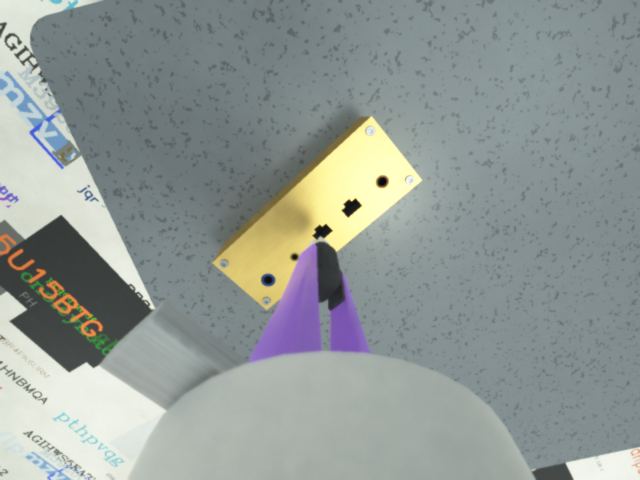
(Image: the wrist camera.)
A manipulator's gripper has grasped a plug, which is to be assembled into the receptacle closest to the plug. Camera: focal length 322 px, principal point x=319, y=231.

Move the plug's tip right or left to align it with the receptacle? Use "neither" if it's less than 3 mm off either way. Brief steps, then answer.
Tip at x=318, y=247, receptacle at x=322, y=233
Gap along the axis ≈ 23.3 mm
Pushed straight in, it lands at x=316, y=233
Its miss has a component of 5.9 px left
Scale that way ≈ 1.59 px/mm
Offset = 5.9 / 1.59 = 3.7 mm
So: right

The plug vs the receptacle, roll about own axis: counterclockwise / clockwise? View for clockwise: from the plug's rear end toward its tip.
counterclockwise

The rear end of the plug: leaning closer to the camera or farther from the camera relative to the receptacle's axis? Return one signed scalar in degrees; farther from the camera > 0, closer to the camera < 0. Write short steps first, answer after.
If it were straight, the plug would be seen about 23° from end-on
It's seen about 21° from end-on
Its rear end leans 23 - 21 = 2° closer to the camera, so its tip points farther from the camera
So: -2

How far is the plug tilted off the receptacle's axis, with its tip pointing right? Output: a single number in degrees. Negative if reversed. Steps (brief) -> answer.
Tip at x=318, y=247
30 mm back along its center line: x=320, y=270
If it were straight, that would be at x=321, y=271
The difference has a component of 1.2 px left
At about 2.12 px/mm, that's 1.2 / 2.12 = 0.6 mm
Its rear end leans asin(0.6 / 30) = 1° that way, so its tip points right
So: 1
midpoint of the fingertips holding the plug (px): x=323, y=263
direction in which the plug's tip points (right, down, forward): [-0.03, -0.31, 0.95]
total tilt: 2°
